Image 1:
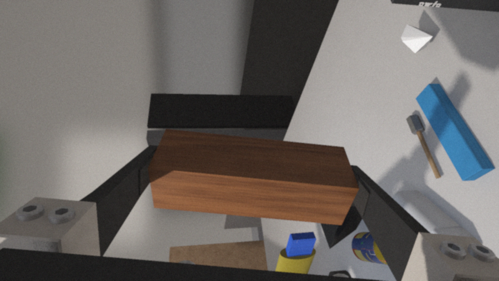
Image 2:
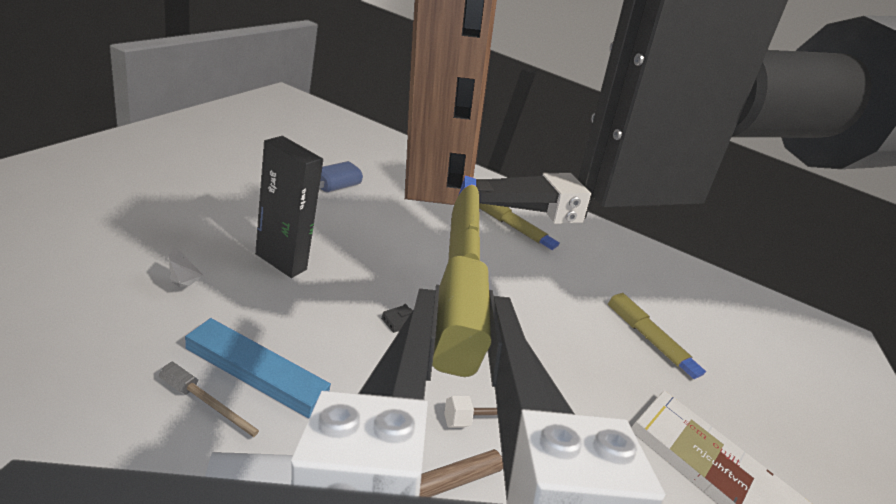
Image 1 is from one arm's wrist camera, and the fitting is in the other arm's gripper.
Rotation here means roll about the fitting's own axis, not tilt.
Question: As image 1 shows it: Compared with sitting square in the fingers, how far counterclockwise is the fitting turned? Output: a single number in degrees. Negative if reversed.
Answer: 11
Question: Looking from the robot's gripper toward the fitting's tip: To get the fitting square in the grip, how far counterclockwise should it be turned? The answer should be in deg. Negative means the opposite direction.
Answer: 11
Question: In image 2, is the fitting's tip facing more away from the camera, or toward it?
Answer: Away
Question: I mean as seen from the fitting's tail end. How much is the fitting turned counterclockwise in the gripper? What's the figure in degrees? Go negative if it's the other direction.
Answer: -11
